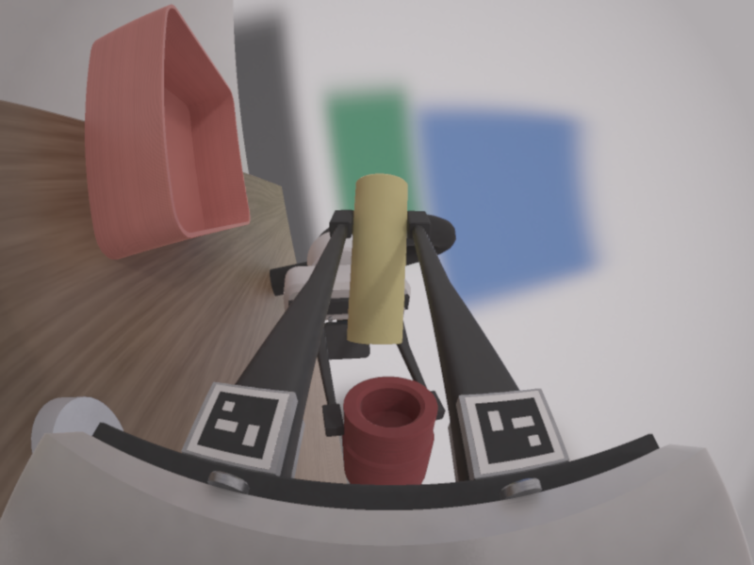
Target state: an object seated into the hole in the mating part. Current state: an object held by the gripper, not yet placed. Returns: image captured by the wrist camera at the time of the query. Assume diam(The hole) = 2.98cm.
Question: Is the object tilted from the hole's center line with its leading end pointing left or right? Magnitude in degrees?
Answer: 0°

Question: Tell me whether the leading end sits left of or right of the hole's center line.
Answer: left

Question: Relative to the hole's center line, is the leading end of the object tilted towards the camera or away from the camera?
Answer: towards

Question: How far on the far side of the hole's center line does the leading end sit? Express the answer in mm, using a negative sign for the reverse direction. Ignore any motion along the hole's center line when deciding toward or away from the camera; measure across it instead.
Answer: 7

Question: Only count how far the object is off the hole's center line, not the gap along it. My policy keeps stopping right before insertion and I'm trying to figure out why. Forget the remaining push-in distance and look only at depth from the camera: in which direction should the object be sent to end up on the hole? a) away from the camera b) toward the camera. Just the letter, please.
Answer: b
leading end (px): (374, 340)
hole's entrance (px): (390, 403)
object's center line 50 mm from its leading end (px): (379, 232)
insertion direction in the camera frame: [-0.02, 0.96, 0.29]
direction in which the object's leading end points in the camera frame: [-0.05, 1.00, -0.08]

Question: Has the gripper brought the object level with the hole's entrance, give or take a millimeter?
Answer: no
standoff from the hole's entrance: 32 mm
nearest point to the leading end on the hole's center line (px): (394, 349)
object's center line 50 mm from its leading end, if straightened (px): (377, 230)
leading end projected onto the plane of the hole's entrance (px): (373, 393)
